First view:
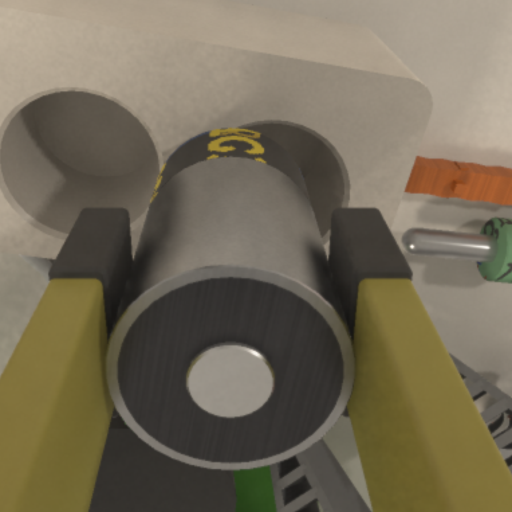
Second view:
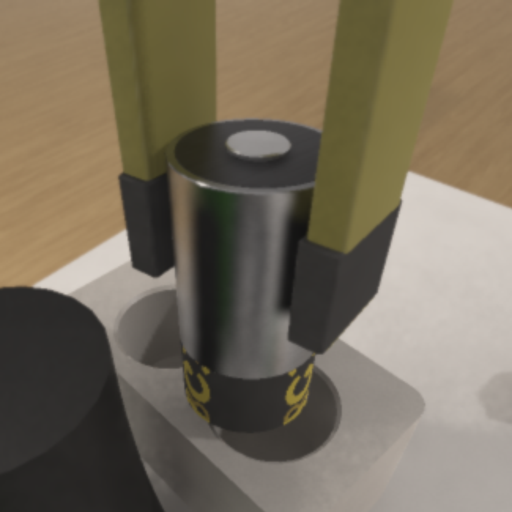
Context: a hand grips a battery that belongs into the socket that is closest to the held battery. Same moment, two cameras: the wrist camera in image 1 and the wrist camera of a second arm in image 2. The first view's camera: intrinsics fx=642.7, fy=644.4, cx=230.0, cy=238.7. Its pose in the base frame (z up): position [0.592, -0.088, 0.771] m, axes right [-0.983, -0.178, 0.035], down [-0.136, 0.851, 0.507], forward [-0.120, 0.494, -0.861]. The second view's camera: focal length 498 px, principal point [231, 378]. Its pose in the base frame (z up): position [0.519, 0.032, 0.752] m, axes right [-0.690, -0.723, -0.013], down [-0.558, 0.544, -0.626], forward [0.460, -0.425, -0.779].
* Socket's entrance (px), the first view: [268, 198]
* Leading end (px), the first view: [230, 201]
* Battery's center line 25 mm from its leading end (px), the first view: [230, 253]
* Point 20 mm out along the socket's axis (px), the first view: [277, 245]
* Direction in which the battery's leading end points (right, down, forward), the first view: [0.00, -0.43, 0.90]
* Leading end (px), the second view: [246, 384]
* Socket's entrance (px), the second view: [272, 403]
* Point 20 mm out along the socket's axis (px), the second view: [277, 352]
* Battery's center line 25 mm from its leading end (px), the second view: [250, 310]
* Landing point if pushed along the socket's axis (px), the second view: [246, 388]
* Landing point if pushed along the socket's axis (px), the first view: [230, 198]
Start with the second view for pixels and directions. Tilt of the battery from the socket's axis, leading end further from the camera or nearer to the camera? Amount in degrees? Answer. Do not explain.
Nearer, 5.4°
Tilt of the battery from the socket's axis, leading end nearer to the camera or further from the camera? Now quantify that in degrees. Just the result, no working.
Nearer, 5.4°
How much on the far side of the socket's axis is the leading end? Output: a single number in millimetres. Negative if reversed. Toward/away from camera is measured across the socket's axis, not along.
4.5
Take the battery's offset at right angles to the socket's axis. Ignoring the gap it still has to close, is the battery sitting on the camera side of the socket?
No
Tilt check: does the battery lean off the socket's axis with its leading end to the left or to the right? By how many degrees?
Left, 1.0°
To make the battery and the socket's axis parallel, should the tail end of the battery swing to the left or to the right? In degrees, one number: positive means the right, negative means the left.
-1.0
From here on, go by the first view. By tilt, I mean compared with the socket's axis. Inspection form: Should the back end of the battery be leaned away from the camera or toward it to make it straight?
The back end should be leaned 5.4° away from the camera.
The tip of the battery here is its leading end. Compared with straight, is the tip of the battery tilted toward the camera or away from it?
The tip is tilted 5.4° away from the camera.
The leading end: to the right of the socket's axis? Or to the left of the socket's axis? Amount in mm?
Left, 8.4 mm
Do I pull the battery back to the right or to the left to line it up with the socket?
right
